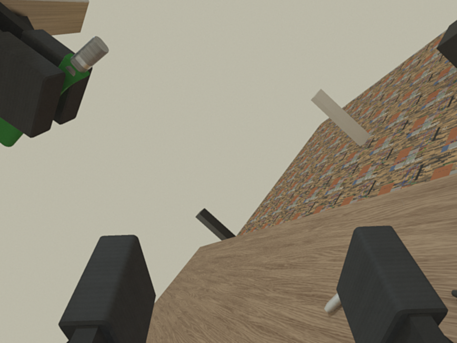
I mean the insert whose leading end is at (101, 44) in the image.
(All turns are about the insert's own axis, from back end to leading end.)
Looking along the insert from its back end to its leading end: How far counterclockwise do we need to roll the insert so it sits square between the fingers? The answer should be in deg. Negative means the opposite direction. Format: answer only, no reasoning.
10.0

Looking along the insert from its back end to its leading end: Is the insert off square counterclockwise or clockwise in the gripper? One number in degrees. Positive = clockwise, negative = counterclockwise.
10.0
